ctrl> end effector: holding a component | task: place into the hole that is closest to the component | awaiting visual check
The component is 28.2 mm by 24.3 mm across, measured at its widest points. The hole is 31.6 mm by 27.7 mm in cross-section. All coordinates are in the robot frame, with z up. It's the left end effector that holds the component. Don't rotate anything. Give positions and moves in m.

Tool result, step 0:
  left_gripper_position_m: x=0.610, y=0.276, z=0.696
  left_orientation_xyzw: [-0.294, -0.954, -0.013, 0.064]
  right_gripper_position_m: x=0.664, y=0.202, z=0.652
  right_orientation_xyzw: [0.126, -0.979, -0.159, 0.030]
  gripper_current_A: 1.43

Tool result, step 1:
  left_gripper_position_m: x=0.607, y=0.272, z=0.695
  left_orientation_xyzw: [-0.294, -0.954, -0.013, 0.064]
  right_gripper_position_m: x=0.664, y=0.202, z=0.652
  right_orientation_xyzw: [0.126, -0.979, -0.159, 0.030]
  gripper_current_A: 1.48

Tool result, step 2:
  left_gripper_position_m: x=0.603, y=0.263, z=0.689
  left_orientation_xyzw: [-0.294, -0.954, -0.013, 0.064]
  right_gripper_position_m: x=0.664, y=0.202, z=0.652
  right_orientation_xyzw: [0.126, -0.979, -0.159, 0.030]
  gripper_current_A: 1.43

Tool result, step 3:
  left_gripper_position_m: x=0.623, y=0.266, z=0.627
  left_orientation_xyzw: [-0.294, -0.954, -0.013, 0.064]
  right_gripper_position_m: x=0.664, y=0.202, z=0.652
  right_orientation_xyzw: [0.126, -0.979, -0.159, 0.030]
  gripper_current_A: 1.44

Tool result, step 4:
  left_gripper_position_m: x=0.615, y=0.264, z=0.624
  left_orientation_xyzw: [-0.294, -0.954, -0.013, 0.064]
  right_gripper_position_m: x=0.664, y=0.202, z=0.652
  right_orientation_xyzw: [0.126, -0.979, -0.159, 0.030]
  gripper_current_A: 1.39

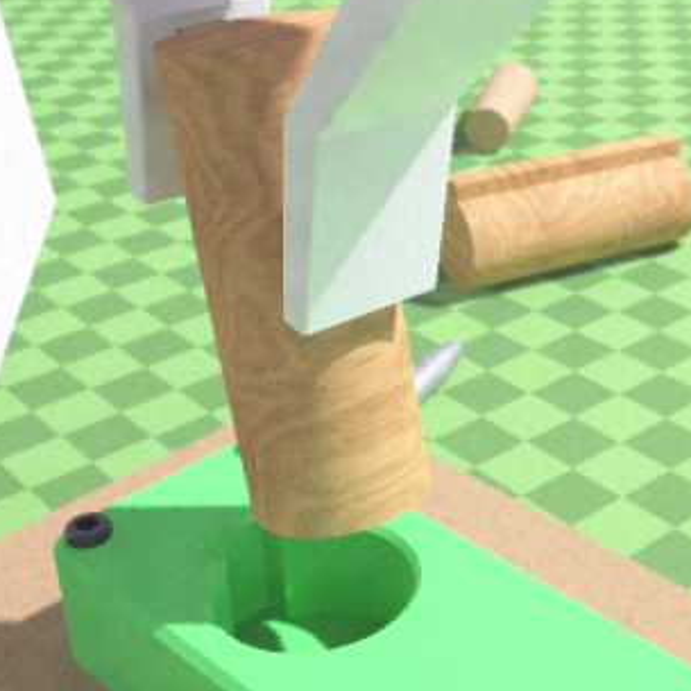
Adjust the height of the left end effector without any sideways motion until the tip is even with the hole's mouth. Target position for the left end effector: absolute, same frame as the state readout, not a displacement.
x=0.615, y=0.264, z=0.613

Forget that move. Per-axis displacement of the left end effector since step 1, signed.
x=0.008, y=-0.008, z=-0.071

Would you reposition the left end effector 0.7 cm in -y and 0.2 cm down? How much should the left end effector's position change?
x=0.000, y=-0.007, z=-0.002
